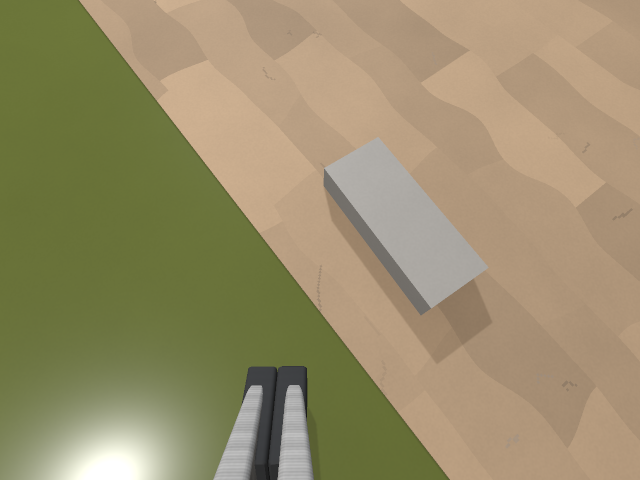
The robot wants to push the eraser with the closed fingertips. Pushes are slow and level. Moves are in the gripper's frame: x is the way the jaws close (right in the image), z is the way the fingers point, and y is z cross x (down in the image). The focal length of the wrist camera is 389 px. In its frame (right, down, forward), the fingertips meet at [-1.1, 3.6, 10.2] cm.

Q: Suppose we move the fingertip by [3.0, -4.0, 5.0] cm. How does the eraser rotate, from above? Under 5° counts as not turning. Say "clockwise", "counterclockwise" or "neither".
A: clockwise

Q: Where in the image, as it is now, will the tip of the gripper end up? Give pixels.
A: [378, 165]

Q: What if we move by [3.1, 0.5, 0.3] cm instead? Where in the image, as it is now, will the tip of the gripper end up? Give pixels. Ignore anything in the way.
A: [394, 381]

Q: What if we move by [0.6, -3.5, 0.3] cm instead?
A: [298, 264]

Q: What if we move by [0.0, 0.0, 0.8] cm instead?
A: [280, 356]

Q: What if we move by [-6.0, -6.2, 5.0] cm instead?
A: [71, 93]
